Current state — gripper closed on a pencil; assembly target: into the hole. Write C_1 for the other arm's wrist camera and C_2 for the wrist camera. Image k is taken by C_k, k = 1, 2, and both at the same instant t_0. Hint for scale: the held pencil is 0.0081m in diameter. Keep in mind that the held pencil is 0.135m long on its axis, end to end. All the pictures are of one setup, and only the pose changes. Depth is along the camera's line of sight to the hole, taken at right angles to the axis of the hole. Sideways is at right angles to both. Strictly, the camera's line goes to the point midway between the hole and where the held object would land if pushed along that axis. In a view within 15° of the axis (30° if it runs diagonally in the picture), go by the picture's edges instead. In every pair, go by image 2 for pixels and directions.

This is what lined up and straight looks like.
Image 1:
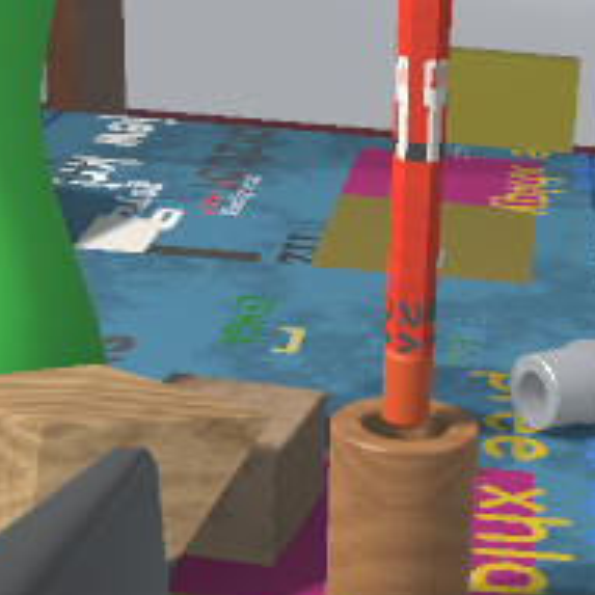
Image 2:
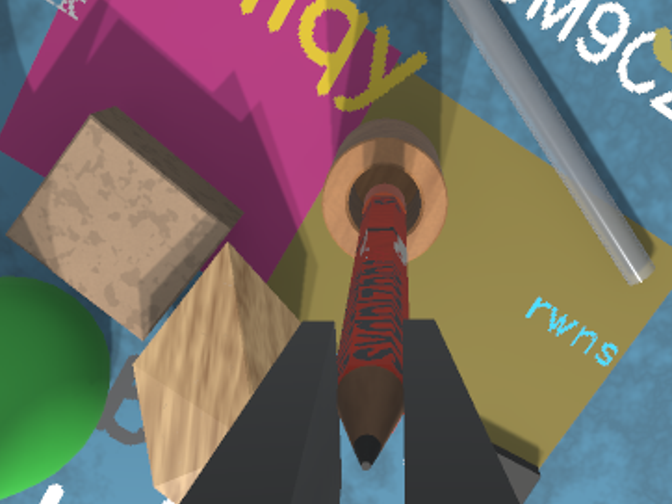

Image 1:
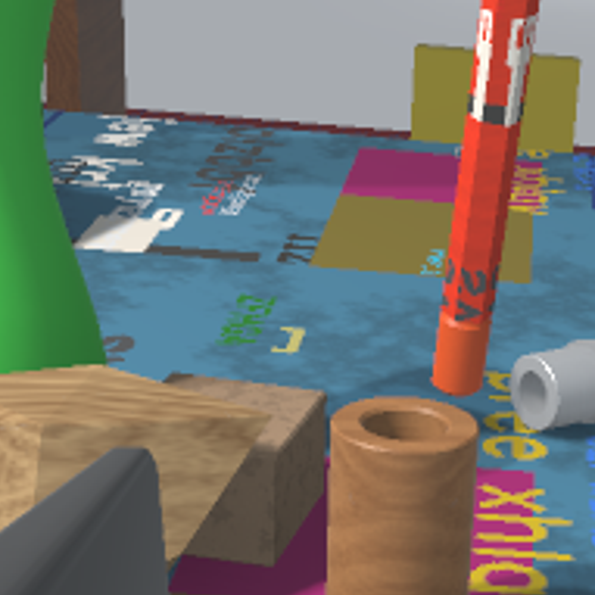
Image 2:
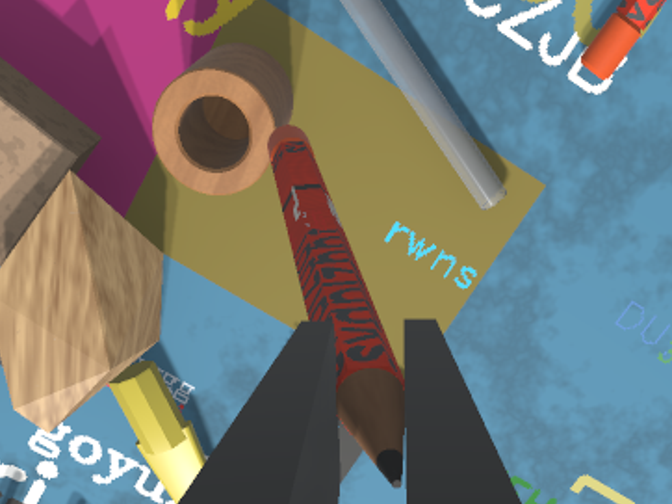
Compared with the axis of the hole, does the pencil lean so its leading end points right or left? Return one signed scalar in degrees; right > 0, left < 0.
-9.0
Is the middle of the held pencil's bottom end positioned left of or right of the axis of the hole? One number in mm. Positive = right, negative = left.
16.3

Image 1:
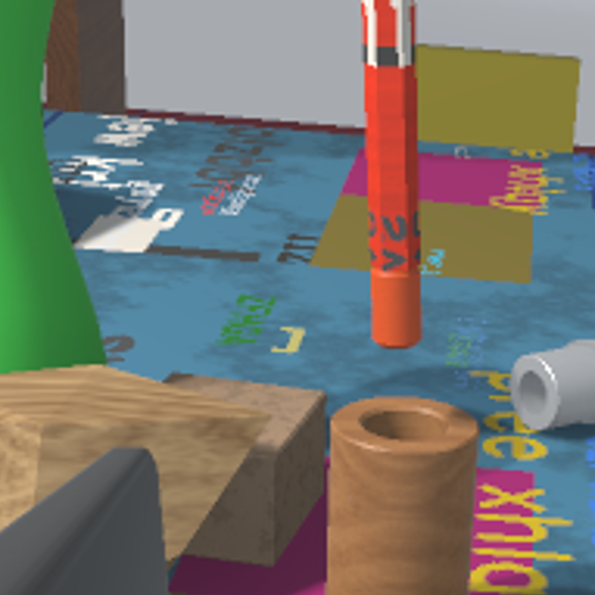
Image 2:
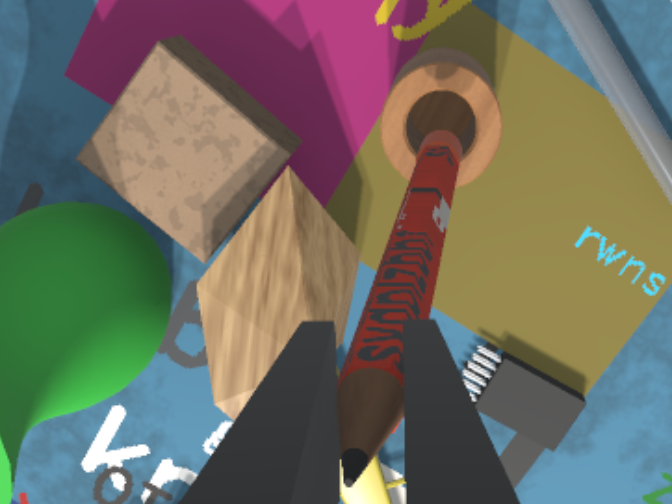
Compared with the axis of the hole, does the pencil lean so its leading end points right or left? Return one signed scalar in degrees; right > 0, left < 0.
3.0
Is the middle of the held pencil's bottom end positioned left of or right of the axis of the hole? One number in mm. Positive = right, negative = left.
0.2

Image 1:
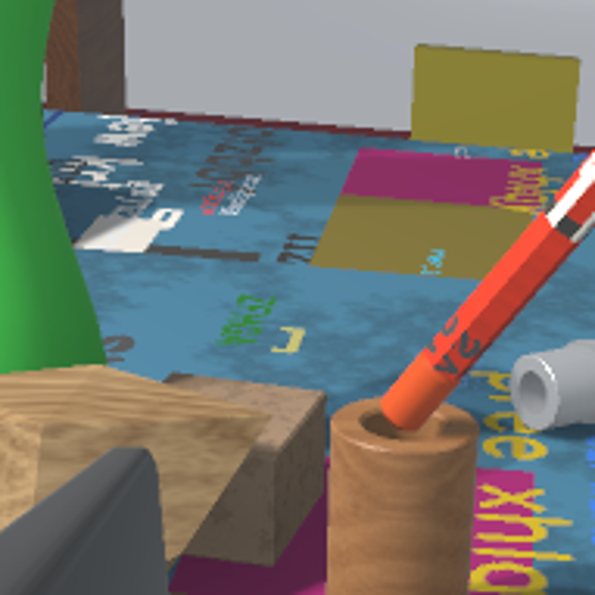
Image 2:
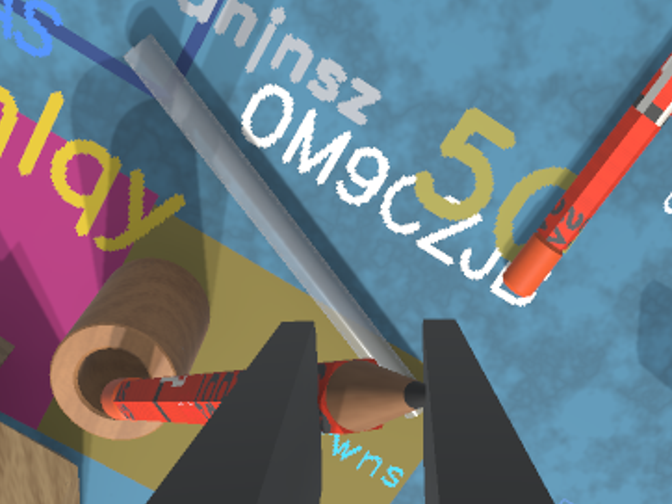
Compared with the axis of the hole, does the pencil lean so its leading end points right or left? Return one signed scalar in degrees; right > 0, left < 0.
-9.2
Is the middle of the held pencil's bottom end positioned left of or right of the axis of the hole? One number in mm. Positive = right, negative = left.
2.7
